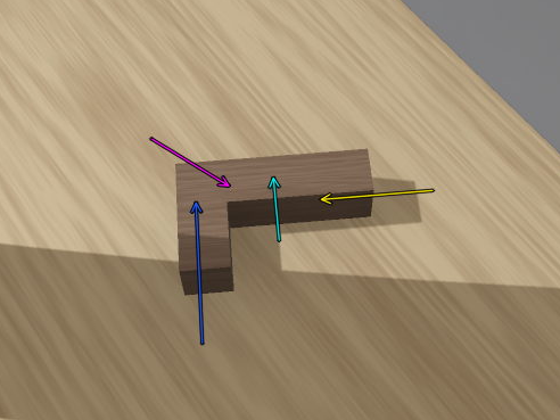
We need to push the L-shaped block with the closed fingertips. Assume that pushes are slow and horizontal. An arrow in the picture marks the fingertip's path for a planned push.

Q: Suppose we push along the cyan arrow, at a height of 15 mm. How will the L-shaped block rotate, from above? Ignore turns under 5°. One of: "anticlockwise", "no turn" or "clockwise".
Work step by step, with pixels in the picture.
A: The push goes from (279, 240) to (273, 177).
In the picture, it goes mostly up.
The center of mass is at (256, 205).
The push's line passes right of the center of mass.
Pushing up, right of the center of mass, turns it counterclockwise.
Answer: anticlockwise
